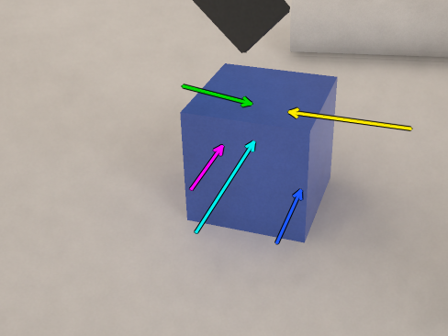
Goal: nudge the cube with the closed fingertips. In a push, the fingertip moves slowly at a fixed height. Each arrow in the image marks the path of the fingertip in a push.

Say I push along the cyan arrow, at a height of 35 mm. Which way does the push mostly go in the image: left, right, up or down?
up

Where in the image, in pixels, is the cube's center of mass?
(262, 148)

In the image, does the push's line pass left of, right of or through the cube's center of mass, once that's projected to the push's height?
Through it

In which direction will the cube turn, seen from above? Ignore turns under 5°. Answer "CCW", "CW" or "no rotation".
no rotation
